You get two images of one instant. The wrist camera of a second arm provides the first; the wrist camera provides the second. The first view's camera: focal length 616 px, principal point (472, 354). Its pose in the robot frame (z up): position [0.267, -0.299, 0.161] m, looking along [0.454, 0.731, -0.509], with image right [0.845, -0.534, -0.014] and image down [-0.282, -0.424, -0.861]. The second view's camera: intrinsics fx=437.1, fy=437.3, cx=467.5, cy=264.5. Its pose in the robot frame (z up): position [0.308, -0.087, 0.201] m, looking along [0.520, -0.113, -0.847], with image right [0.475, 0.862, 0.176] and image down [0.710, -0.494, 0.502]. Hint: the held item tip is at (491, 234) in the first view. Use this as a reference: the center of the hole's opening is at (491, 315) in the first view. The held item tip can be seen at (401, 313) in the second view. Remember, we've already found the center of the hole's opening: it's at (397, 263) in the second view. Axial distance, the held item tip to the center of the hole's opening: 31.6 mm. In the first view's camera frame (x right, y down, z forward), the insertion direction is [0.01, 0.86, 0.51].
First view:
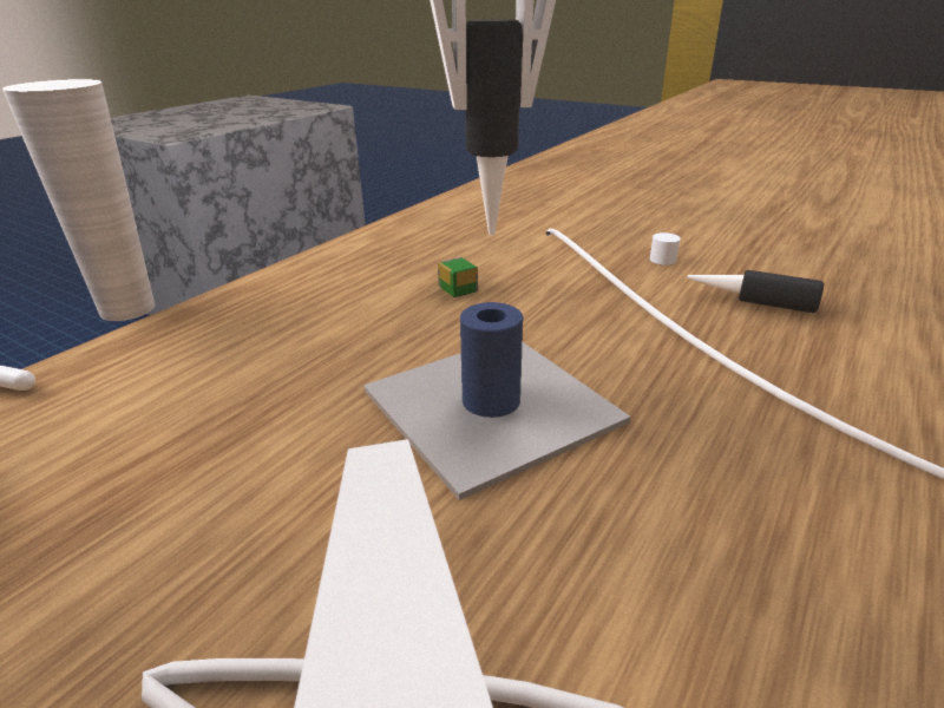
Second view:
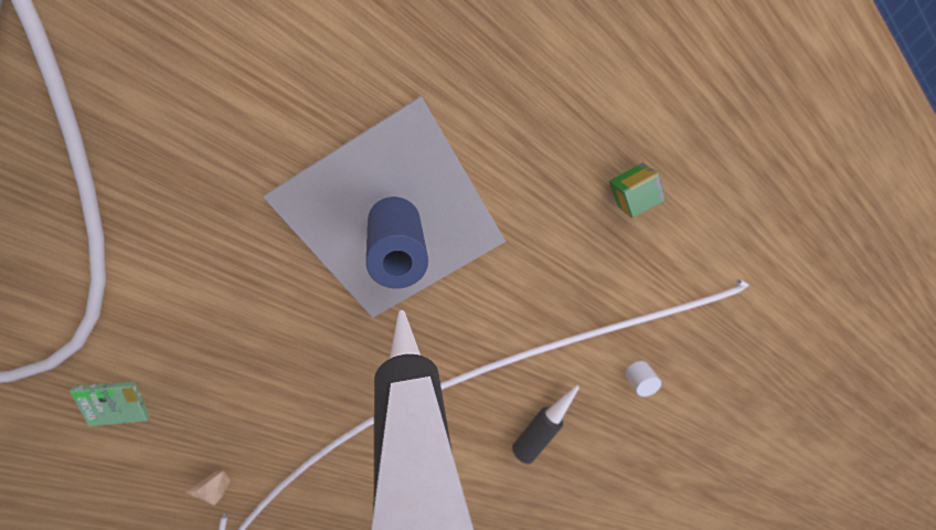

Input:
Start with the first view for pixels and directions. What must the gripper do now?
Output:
It's lined up and straight, so push it straight in.
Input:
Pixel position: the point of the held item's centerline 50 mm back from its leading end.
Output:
(492, 76)
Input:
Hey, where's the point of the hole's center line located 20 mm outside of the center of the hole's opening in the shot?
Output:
(491, 265)
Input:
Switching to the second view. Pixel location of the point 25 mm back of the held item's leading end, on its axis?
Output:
(406, 368)
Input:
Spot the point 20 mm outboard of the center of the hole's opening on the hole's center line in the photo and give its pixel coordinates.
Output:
(400, 292)
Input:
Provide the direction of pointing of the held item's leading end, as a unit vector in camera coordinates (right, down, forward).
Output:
[-0.18, -0.50, 0.85]
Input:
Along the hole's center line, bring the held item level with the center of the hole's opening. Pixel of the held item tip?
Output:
(397, 263)
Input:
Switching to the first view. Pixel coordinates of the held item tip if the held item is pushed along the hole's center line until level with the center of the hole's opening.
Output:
(491, 315)
